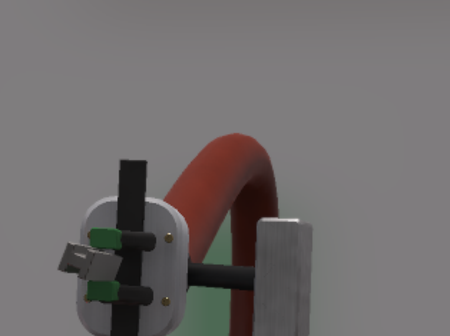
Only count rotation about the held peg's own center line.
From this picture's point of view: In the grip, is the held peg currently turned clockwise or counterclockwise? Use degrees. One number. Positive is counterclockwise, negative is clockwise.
-18
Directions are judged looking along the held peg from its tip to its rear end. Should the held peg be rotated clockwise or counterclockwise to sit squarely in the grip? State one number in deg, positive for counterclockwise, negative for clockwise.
+18
